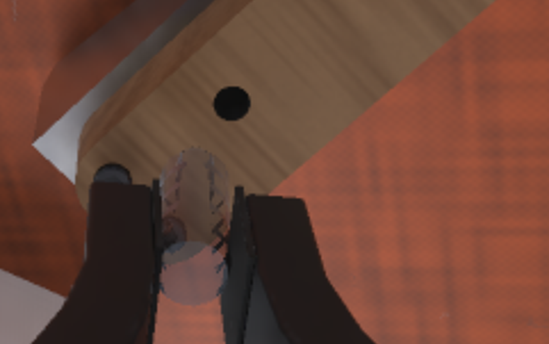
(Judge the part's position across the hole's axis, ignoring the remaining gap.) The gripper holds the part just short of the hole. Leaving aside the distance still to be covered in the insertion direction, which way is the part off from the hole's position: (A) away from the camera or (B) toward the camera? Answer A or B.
A
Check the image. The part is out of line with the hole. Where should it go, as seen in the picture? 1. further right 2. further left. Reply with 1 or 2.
1
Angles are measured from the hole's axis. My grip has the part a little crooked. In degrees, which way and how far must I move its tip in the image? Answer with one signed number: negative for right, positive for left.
3°
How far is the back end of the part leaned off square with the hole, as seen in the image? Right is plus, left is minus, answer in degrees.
-3°
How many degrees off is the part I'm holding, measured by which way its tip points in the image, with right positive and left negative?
3°
